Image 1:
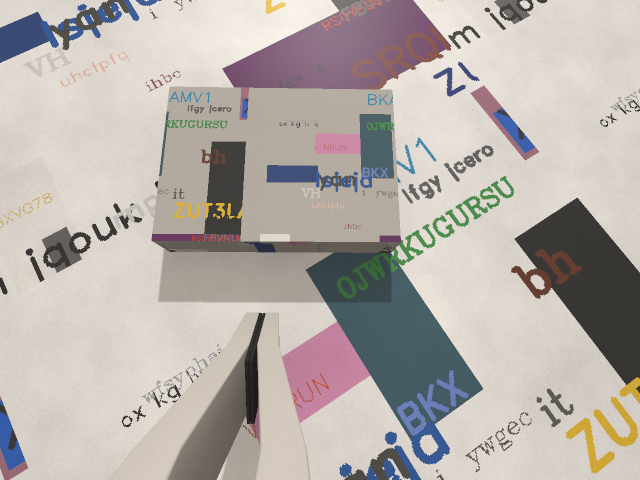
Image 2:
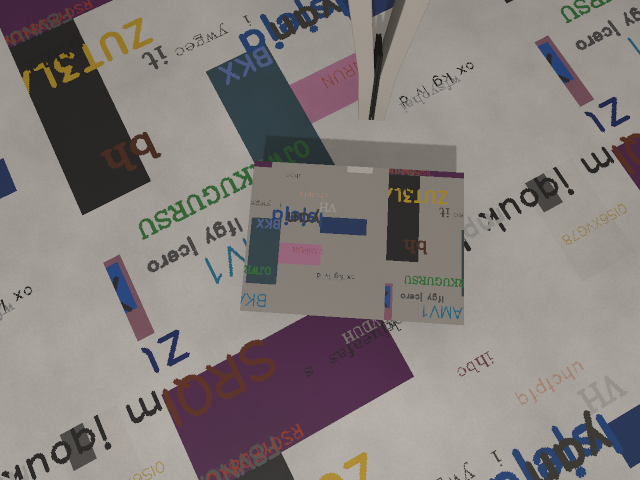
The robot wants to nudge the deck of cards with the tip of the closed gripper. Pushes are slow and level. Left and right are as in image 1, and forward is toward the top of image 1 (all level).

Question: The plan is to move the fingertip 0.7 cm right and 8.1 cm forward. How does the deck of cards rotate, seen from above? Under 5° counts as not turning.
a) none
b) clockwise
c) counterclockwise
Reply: a
